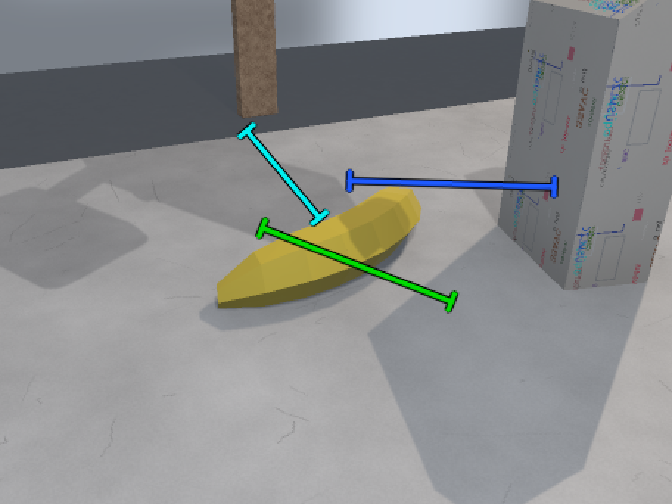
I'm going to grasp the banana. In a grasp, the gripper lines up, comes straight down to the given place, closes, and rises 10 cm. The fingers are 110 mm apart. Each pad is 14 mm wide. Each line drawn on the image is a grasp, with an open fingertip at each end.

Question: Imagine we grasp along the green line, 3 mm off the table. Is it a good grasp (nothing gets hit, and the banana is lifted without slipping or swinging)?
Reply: Yes.
